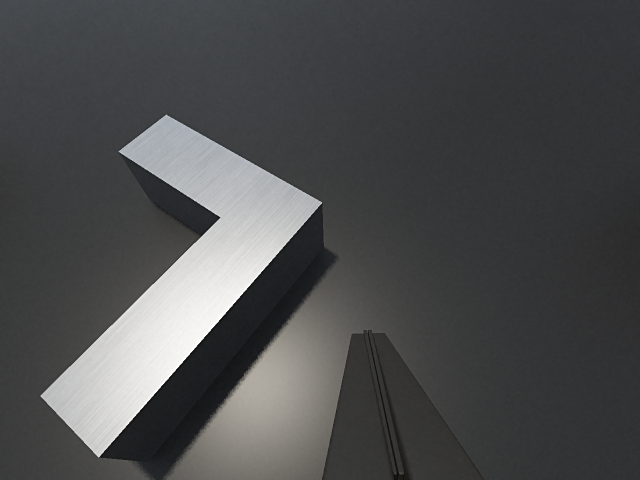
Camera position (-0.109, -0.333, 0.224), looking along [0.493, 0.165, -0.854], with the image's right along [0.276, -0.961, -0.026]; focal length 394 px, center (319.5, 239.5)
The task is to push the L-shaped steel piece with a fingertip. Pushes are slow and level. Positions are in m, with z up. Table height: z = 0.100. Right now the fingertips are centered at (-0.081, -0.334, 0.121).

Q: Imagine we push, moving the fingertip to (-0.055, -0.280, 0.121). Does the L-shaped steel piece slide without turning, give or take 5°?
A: No.

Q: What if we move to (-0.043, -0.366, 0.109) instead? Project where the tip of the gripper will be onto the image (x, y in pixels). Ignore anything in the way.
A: (489, 276)

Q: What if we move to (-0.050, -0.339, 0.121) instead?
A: (407, 259)

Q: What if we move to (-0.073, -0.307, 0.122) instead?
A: (278, 300)

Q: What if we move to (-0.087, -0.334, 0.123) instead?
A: (363, 378)

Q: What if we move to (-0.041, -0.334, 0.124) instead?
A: (397, 226)

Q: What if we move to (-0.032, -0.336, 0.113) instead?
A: (402, 221)
